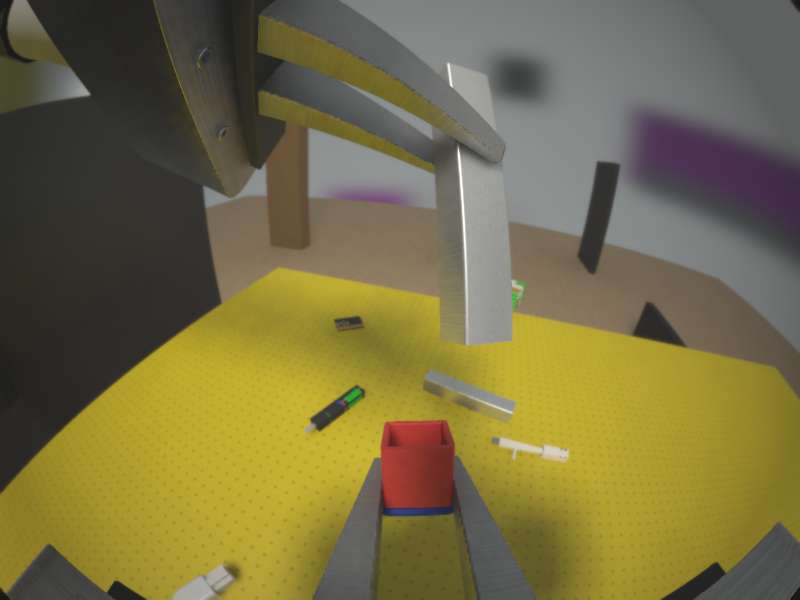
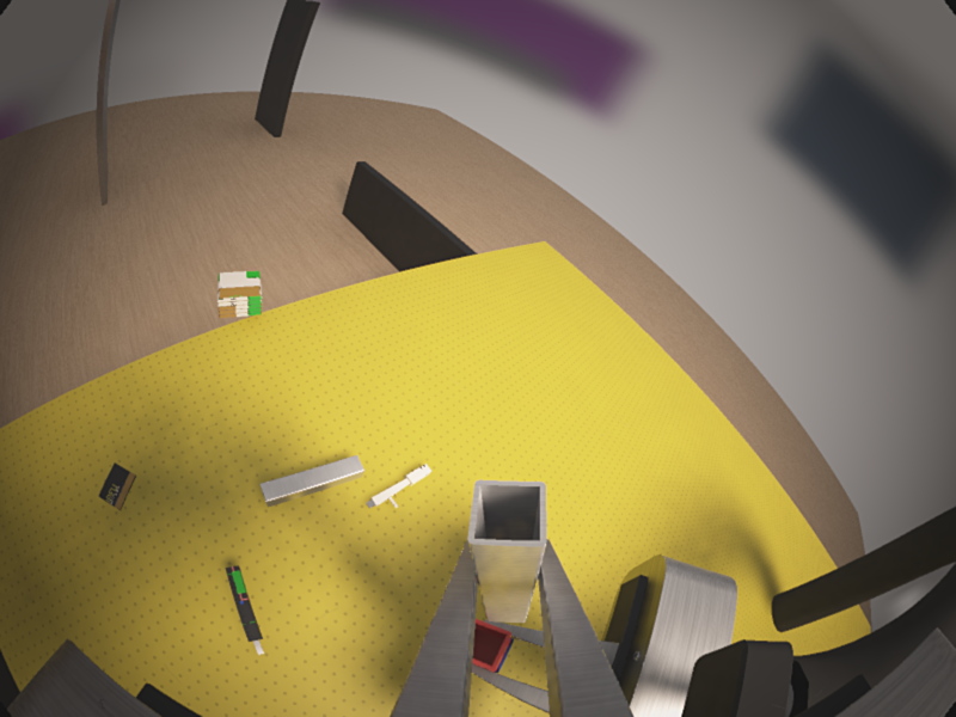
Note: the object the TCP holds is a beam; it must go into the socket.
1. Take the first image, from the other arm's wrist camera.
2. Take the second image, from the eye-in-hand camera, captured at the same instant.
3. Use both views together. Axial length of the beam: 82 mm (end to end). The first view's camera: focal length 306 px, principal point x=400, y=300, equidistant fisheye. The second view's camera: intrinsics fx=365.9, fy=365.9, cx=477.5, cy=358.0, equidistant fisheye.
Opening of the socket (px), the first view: x=416, y=433
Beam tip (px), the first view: x=475, y=340
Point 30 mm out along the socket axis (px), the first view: x=415, y=335
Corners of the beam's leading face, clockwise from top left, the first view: x=438, y=339, x=483, y=335, x=514, y=340, x=465, y=345
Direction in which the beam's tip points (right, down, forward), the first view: [0.02, 1.00, -0.01]
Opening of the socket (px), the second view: x=482, y=643
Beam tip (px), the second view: x=507, y=604
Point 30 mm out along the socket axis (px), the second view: x=477, y=634
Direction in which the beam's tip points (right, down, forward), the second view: [0.06, 0.78, 0.62]
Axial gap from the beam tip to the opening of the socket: 28.8 mm
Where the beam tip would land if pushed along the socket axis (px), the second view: x=506, y=617
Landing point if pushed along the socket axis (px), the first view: x=472, y=437
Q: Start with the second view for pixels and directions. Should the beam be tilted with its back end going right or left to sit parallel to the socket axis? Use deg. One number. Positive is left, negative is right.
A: 0
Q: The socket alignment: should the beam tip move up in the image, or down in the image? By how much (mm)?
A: Down, 12.4 mm
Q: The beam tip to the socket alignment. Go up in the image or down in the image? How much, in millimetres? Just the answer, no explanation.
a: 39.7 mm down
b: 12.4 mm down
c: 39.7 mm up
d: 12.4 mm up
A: b
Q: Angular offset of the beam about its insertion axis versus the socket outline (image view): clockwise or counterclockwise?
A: counterclockwise
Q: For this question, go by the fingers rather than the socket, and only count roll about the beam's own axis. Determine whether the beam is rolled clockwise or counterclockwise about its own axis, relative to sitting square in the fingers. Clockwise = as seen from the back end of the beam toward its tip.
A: Clockwise
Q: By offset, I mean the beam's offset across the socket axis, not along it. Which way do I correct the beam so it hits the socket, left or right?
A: left
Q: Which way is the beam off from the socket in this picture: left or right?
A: right
